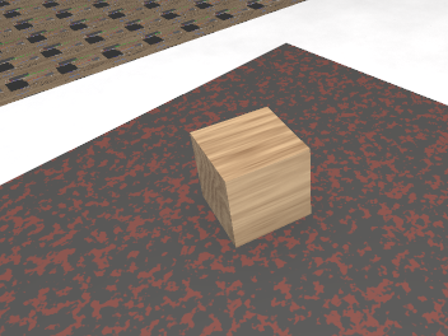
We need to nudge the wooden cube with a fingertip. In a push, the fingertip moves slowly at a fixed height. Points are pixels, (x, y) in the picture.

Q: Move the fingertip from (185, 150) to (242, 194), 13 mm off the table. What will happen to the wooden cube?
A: It slides, and turns counterclockwise by about 40° (seen from above).
